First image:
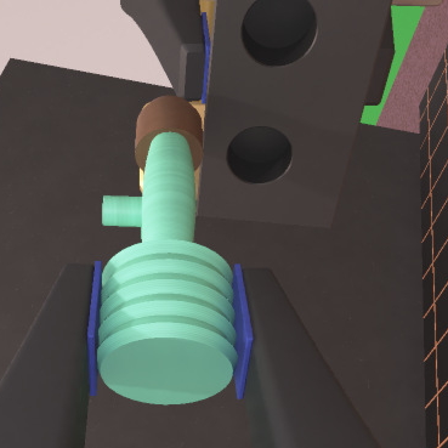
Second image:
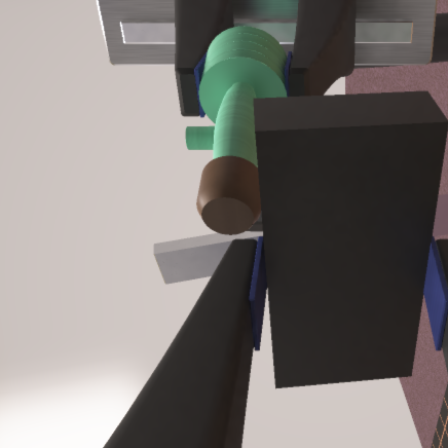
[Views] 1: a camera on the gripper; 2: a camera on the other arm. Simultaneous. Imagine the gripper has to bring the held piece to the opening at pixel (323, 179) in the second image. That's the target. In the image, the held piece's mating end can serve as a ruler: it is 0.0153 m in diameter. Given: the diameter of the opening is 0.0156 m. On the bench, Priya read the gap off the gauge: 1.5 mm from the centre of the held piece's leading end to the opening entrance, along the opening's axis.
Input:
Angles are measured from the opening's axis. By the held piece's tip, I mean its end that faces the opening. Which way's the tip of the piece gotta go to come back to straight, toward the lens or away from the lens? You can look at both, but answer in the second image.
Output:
Toward
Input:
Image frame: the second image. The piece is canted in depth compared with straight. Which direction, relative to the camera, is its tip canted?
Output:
Away from the camera
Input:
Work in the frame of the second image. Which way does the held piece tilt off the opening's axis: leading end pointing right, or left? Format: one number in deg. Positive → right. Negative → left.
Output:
-6
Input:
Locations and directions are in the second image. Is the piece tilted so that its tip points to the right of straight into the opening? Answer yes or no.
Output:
no
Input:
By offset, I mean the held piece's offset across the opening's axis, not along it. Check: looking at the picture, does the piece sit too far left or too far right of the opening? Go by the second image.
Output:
Too far left
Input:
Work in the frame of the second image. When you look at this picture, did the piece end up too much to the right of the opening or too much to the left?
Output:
left
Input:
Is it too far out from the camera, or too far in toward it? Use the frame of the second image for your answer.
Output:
Too far out from the camera, 9 mm.
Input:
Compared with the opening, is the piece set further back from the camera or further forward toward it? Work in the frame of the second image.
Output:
Further back
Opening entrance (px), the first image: (259, 156)
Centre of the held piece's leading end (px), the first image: (169, 117)
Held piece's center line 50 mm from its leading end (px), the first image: (167, 286)
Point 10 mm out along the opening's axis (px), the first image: (259, 179)
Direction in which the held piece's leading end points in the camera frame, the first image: [0.03, -0.83, 0.56]
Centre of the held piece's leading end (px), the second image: (227, 216)
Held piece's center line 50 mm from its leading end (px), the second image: (243, 97)
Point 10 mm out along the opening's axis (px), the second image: (318, 159)
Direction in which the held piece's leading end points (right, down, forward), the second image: [0.02, 0.76, -0.65]
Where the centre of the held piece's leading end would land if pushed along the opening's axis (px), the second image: (227, 220)
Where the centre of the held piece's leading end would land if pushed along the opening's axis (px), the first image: (170, 114)
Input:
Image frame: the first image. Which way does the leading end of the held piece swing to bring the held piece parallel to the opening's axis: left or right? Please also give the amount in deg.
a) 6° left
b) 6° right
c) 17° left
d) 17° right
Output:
b
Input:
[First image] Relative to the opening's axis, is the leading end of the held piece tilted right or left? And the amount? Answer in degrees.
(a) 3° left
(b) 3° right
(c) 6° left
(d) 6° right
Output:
c
